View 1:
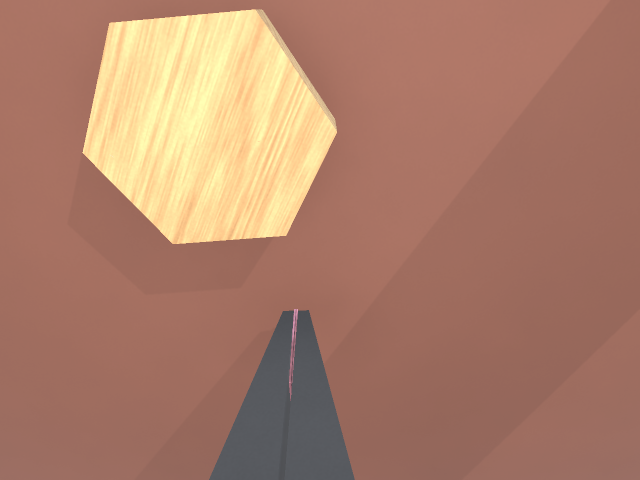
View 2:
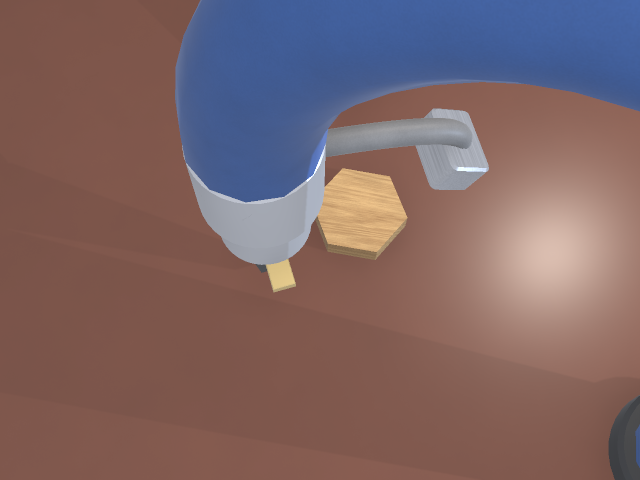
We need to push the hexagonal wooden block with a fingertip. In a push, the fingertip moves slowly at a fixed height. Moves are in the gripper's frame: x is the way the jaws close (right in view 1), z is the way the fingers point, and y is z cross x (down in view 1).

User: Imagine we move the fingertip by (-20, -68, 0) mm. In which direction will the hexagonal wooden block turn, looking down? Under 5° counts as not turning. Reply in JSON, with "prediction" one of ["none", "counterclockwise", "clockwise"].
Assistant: {"prediction": "none"}

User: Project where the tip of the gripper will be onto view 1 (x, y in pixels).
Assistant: (213, 139)

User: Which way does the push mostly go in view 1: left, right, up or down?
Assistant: up

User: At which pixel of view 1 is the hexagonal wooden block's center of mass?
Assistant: (214, 135)

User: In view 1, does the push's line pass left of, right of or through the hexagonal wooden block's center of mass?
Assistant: Through it
